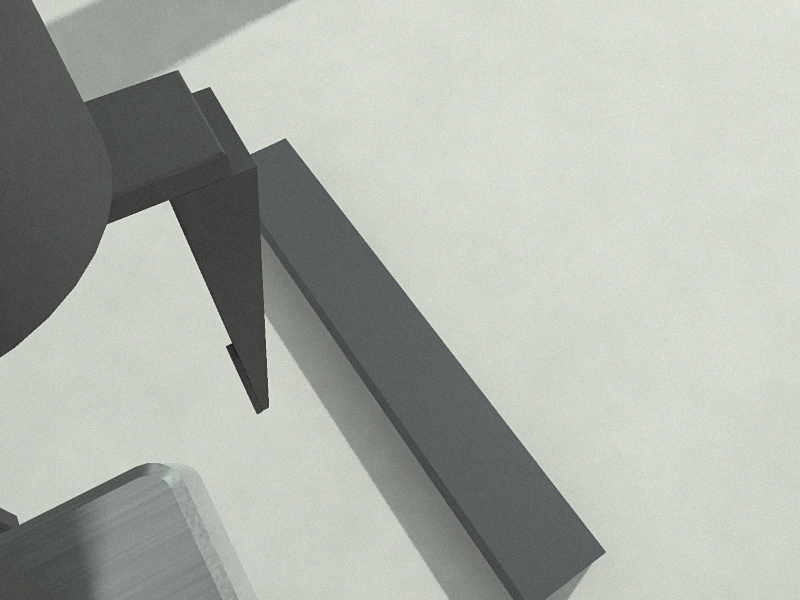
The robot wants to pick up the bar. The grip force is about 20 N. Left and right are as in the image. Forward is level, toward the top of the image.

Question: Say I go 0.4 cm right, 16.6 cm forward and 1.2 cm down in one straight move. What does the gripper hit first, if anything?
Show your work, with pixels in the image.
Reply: Path of the gripper's tip: (142, 463) to (229, 99)
Height above the table: 6.2 cm to 5.0 cm
Nothing is in the way.
Answer: Nothing
